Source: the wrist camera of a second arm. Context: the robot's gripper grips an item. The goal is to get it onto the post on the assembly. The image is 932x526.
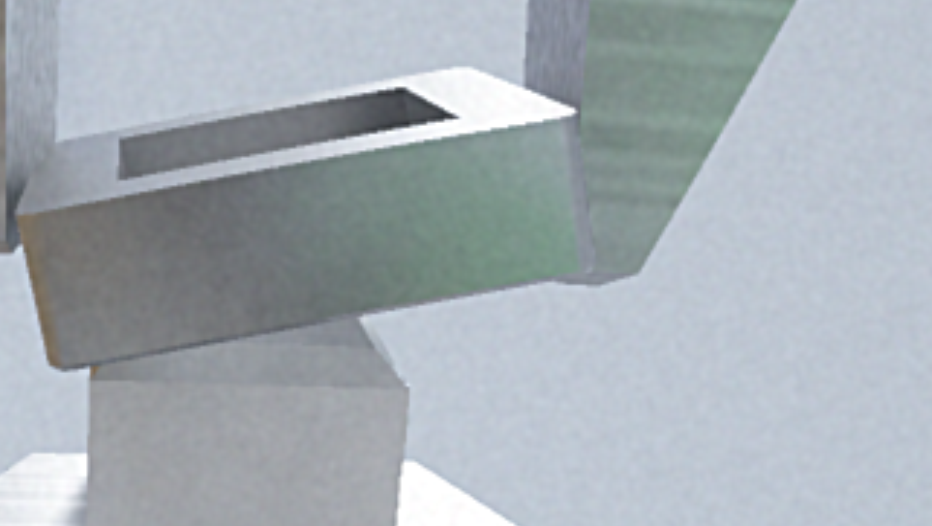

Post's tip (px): [242, 313]
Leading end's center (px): [299, 266]
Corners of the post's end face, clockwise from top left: [125, 284], [343, 291], [374, 347], [123, 339]
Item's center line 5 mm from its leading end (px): [282, 168]
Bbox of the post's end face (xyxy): [123, 284, 374, 347]
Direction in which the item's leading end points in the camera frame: [0.19, 0.93, 0.30]
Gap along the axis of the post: 2.8 mm
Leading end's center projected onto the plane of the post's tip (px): [296, 322]
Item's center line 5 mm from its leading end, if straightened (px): [304, 167]

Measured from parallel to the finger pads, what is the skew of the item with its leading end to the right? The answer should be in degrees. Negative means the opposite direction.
13

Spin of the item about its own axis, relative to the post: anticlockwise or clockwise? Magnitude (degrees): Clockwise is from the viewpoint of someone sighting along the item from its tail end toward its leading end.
0°

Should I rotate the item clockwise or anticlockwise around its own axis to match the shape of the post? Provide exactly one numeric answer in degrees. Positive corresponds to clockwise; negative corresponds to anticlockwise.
0

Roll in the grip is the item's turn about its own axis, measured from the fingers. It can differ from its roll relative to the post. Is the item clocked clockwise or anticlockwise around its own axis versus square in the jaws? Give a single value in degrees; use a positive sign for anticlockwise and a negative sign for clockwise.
6

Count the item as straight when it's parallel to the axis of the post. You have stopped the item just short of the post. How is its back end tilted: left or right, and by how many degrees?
Left, 13°

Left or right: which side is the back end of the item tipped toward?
Left

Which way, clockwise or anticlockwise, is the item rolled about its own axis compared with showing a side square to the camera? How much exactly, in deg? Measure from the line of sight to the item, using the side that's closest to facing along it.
Anticlockwise, 4°
